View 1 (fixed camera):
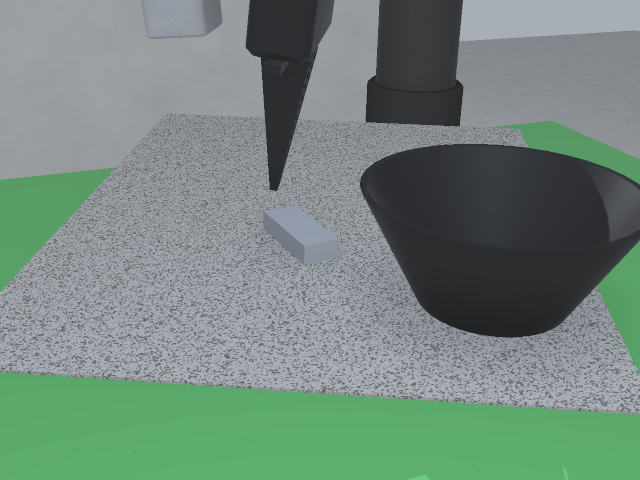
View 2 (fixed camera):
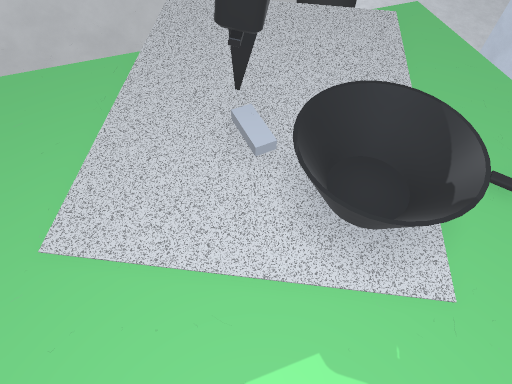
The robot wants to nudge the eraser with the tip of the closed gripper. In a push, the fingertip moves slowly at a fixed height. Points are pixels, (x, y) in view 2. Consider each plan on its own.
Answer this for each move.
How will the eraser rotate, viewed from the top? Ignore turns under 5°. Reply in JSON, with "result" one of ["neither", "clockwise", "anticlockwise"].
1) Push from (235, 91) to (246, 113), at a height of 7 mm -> {"result": "neither"}
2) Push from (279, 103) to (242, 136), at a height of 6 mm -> {"result": "anticlockwise"}
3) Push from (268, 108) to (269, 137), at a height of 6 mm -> {"result": "clockwise"}
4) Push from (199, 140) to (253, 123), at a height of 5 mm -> {"result": "clockwise"}
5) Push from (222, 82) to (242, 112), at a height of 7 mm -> {"result": "neither"}
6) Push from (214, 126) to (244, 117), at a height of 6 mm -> {"result": "clockwise"}
